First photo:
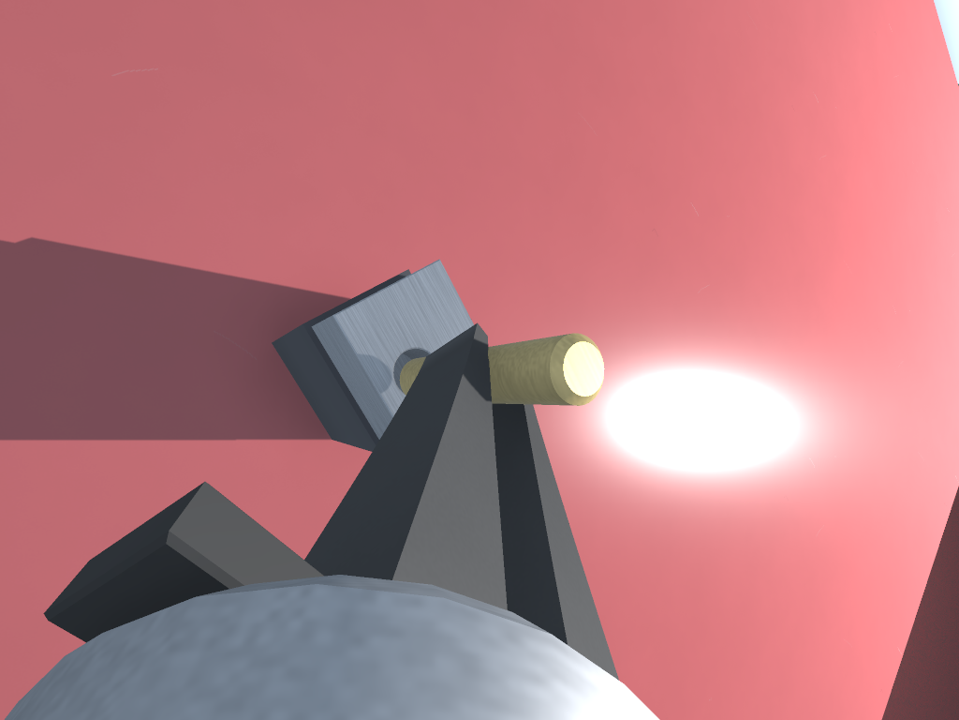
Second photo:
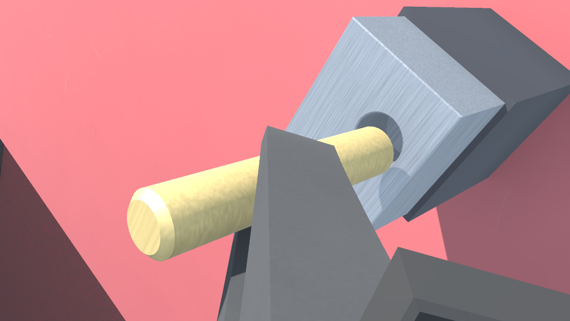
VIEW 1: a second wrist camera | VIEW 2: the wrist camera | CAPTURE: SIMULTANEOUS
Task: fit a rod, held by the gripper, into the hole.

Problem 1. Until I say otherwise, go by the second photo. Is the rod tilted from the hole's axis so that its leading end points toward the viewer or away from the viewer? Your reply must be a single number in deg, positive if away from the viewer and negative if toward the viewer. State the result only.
0.0
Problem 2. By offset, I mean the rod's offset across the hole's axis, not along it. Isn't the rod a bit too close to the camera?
Yes
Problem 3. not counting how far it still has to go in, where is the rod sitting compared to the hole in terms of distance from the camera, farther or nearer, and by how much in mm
nearer, 2.9 mm
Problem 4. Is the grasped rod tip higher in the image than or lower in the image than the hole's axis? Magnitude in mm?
Lower, 2.8 mm
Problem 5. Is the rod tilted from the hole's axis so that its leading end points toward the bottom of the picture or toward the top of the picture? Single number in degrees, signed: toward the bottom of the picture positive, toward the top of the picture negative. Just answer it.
0.0
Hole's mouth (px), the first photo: [416, 372]
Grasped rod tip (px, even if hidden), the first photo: [417, 379]
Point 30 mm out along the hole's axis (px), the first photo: [454, 368]
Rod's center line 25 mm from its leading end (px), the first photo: [449, 377]
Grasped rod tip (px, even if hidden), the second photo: [375, 149]
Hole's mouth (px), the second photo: [377, 140]
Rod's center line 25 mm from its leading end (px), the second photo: [327, 165]
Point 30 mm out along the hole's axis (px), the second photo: [321, 157]
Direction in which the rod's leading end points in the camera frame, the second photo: [0.67, -0.20, 0.72]
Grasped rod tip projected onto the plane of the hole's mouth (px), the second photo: [387, 146]
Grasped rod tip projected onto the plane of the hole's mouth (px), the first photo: [410, 380]
